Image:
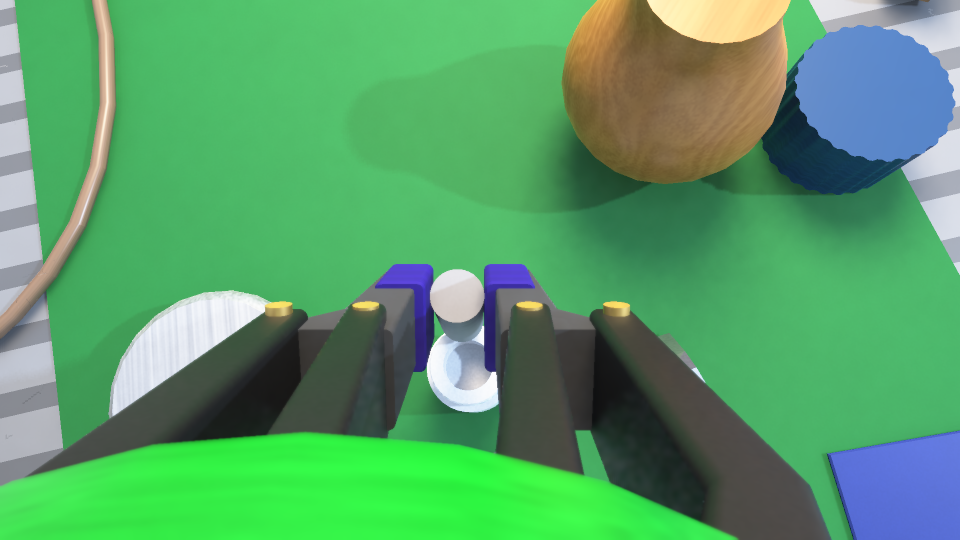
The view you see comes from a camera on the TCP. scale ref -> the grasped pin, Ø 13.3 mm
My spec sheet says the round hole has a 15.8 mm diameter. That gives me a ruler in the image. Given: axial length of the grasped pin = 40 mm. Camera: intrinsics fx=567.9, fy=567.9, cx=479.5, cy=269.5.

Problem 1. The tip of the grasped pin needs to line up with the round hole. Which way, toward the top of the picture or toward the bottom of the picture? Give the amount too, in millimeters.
down, 13.2 mm

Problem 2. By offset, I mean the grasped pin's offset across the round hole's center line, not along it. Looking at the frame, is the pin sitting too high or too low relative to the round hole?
Too high

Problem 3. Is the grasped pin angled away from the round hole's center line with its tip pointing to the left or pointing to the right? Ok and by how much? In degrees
left, 3°

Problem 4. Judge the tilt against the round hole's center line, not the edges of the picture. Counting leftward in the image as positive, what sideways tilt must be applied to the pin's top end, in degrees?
3°

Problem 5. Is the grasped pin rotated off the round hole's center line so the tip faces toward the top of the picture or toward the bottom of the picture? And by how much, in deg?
0°

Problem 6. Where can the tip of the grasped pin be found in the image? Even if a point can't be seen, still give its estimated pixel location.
(462, 320)

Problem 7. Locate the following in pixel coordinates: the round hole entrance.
(468, 364)

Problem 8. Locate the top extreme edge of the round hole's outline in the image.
(468, 339)

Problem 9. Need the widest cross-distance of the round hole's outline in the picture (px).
51 px

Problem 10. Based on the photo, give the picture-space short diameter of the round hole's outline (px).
49 px

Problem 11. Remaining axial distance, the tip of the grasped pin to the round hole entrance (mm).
Hard to tell when looking along the axis: roughly 0 to 14 mm. A look from the side would help.

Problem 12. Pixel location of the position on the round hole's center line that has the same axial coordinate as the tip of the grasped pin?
(466, 363)

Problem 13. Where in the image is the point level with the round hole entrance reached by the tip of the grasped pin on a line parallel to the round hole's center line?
(463, 323)
